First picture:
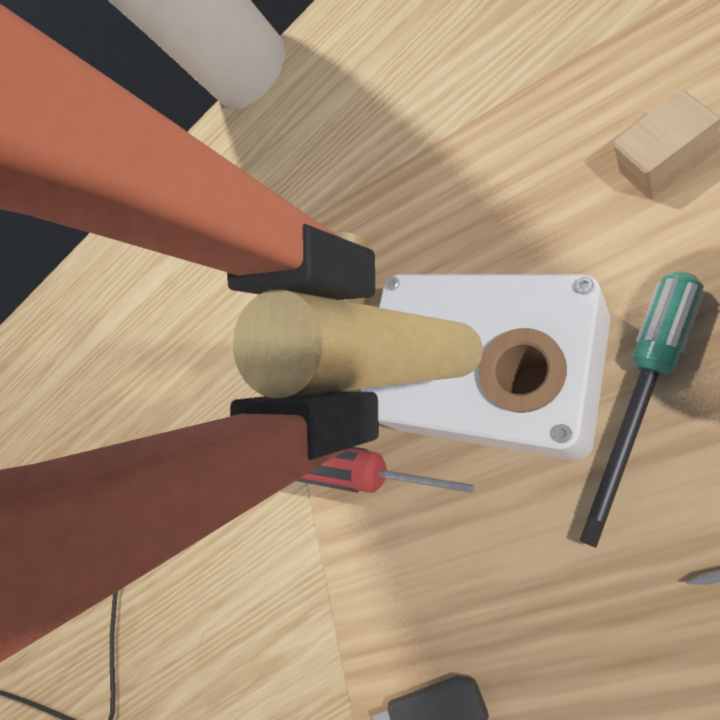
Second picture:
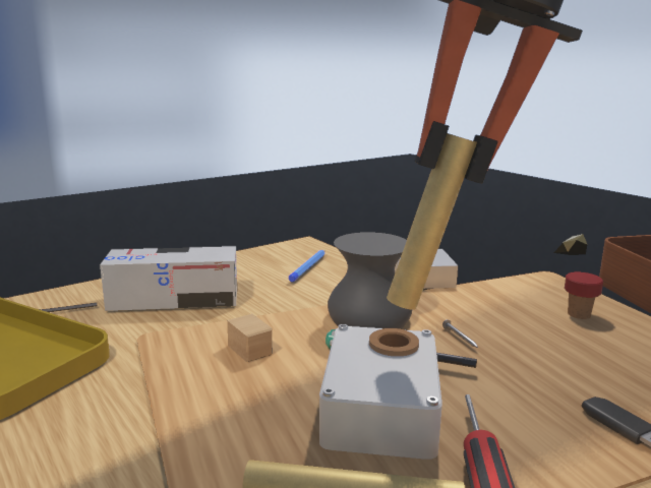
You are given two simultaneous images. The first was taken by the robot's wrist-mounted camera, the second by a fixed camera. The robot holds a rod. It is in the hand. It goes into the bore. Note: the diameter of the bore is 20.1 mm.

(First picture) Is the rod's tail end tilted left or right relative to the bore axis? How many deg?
1 degree right
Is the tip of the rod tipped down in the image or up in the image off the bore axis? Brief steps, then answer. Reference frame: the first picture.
Tip at (455, 349)
50 mm back along its center line: (399, 348)
If it were straight, that would be at (391, 297)
The difference has a component of 49.1 px down in the image
At about 3.4 px/mm, that's 49.1 / 3.4 = 14.4 mm
Its tail end leans asin(14.4 / 50) = 17° that way, so its tip points up in the image
Answer: Up
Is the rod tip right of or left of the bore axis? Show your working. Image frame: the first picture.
Tip at (455, 349), bore at (520, 368)
Gap along the axis ≈ 32.6 mm
Pushed straight in, it lands at (484, 373)
Its miss has a component of 36.3 px left
Scale that way ≈ 2.56 px/mm
Offset = 36.3 / 2.56 = 14.2 mm
Answer: Left
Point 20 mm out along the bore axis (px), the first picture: (505, 353)
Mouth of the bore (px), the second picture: (394, 339)
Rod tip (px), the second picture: (401, 302)
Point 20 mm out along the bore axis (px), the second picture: (395, 311)
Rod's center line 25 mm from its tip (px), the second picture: (414, 265)
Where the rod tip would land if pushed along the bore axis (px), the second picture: (399, 349)
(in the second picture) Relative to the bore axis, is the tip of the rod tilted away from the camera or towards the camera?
Towards
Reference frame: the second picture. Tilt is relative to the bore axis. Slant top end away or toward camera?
toward
